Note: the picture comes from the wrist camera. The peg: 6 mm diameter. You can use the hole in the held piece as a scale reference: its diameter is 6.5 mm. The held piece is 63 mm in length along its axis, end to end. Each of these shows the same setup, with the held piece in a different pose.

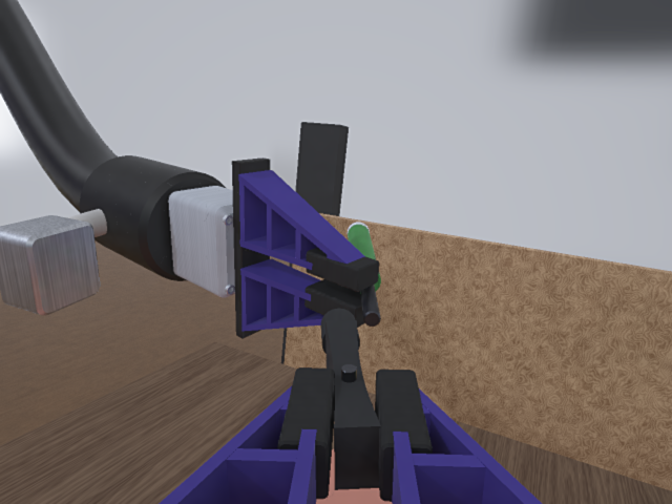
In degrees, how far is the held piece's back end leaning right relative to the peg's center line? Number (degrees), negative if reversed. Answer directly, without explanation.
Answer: 3.6
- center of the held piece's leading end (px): (338, 324)
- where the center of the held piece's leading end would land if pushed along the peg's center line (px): (338, 321)
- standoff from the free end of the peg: 2.2 mm

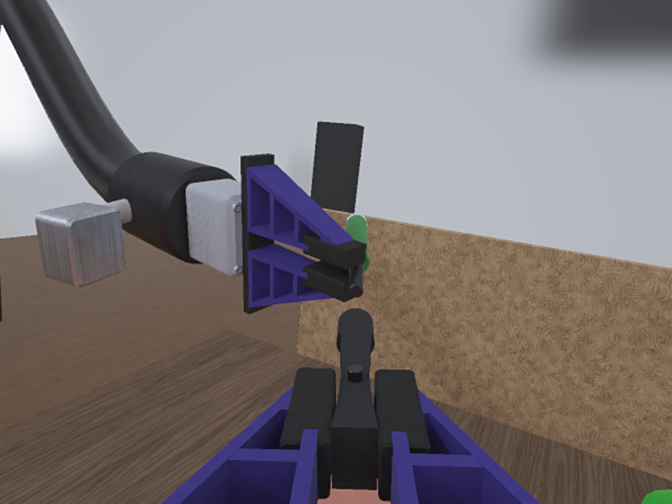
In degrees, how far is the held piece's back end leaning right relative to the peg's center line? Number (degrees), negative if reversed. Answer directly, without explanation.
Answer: 0.0
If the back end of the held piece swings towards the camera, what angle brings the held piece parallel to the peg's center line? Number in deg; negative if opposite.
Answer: 0.0
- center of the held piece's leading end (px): (355, 323)
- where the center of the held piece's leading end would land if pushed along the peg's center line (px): (355, 291)
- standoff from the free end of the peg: 29.2 mm

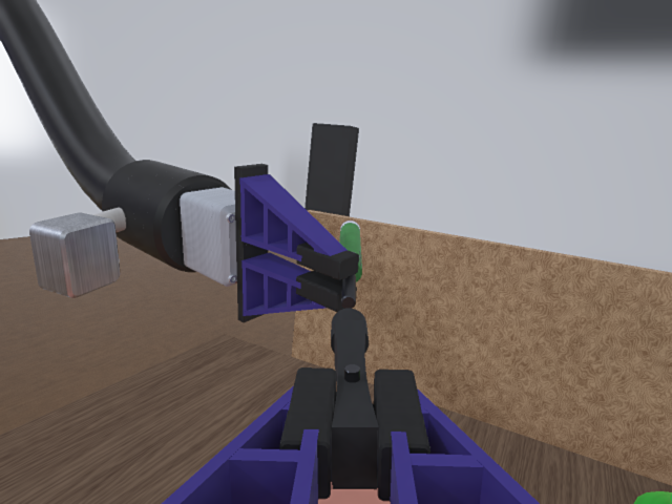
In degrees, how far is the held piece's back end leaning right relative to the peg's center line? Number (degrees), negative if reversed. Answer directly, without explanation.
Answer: 1.6
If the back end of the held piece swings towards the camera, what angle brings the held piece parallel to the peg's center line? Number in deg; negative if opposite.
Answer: -0.1
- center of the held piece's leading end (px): (348, 324)
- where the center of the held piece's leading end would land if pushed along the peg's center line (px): (349, 291)
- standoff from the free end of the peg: 29.7 mm

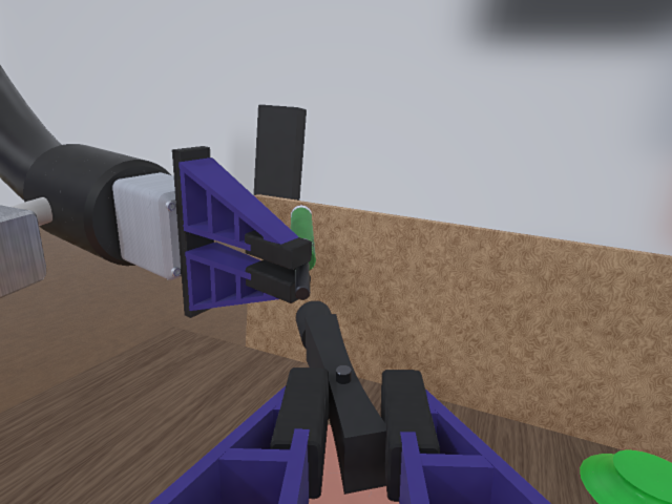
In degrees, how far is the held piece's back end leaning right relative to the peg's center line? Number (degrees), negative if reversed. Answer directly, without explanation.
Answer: 8.6
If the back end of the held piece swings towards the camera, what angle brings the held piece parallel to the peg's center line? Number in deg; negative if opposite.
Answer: 2.7
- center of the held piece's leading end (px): (313, 316)
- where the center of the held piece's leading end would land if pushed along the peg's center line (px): (311, 289)
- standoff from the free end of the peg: 21.8 mm

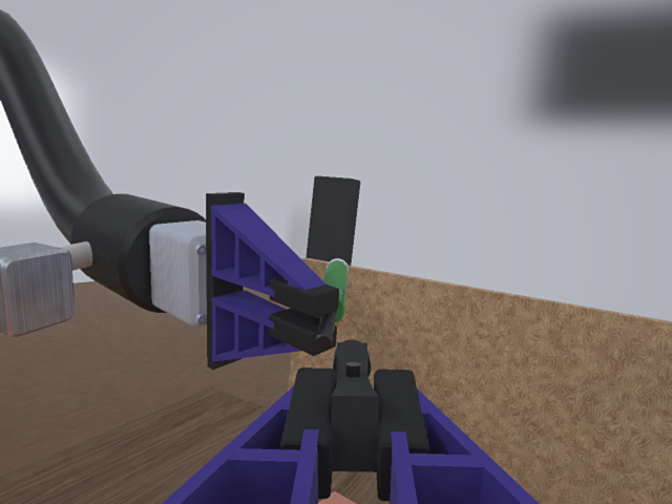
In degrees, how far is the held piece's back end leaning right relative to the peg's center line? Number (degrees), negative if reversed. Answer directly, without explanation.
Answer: 0.3
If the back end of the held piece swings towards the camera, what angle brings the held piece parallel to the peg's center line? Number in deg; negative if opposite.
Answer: -9.2
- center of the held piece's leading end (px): (351, 356)
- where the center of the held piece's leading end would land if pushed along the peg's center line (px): (351, 354)
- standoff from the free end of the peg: 1.6 mm

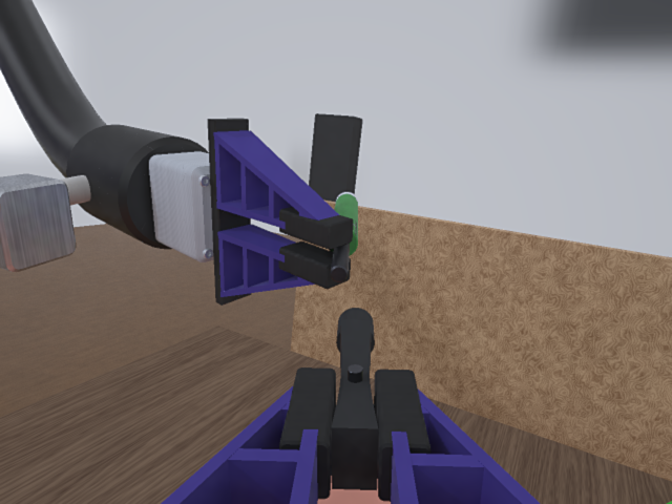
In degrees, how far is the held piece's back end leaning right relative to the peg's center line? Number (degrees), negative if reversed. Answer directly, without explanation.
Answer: 0.0
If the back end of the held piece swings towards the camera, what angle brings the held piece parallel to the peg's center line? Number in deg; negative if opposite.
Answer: 0.0
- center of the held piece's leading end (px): (355, 323)
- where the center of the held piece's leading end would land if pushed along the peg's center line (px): (355, 323)
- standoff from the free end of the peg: 0.2 mm

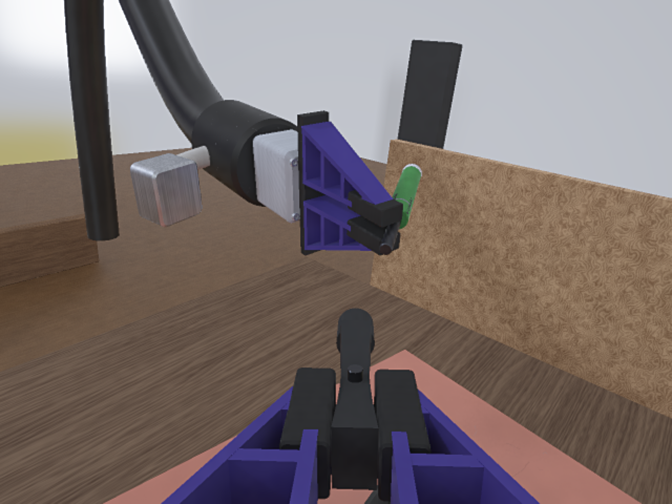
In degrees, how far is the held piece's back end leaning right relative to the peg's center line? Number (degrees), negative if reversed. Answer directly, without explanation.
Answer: 8.5
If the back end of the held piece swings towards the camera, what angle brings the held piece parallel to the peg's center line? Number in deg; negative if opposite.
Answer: -12.6
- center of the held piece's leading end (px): (355, 323)
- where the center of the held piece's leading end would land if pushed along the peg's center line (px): (382, 249)
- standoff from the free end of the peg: 58.3 mm

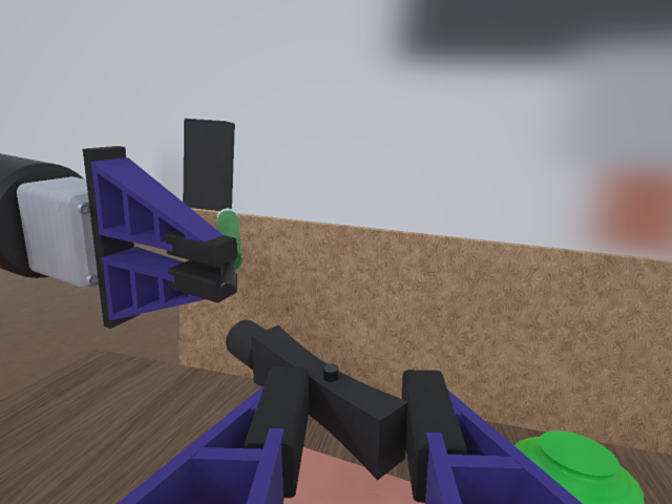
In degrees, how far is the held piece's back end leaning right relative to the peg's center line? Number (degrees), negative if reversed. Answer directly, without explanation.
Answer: 29.5
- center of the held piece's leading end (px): (242, 337)
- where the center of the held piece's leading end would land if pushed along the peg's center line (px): (239, 301)
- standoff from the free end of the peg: 29.5 mm
